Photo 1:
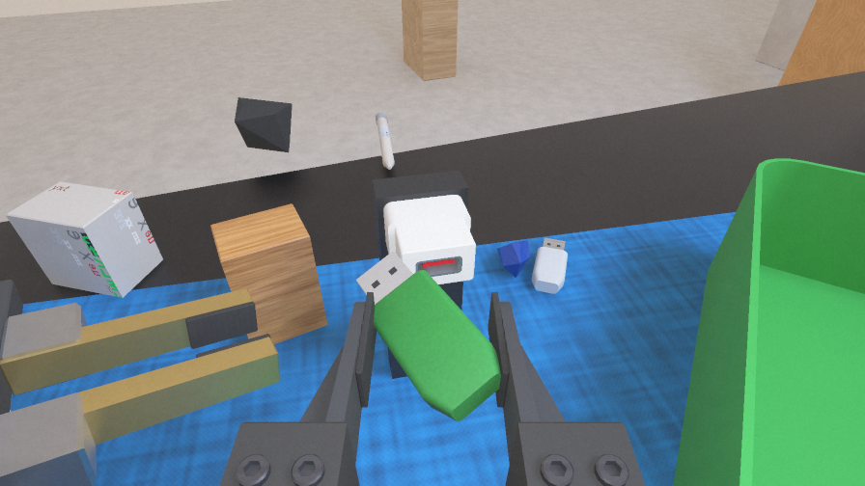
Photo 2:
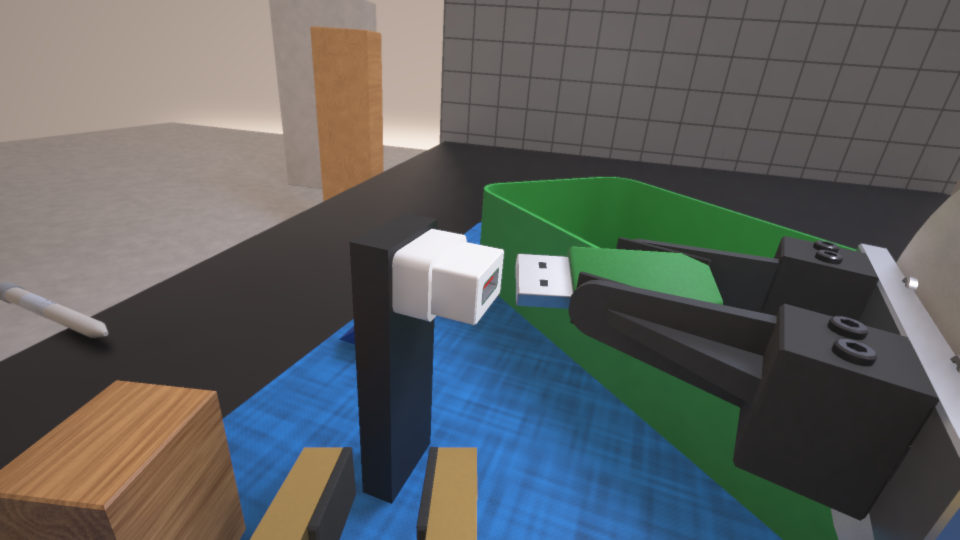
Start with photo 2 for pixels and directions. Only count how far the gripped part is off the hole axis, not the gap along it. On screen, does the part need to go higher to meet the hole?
No

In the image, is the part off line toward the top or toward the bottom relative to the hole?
Toward the top

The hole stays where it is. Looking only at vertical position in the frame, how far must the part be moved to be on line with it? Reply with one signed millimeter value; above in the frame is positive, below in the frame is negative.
-3.1 mm

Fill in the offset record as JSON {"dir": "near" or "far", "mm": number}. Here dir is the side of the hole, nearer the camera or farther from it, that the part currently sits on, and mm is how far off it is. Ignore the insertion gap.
{"dir": "near", "mm": 22.4}

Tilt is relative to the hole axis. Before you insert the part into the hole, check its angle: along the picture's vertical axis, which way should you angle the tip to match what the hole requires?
Up

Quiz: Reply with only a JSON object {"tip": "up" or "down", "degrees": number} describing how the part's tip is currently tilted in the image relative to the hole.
{"tip": "down", "degrees": 8.9}

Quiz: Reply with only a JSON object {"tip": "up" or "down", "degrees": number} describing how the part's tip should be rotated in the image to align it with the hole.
{"tip": "up", "degrees": 8.9}

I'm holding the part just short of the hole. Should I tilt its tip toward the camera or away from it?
Away from the camera.

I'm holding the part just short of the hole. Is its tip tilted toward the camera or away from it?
Toward the camera.

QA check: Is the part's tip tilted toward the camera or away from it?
The tip is tilted 16.9° toward the camera.
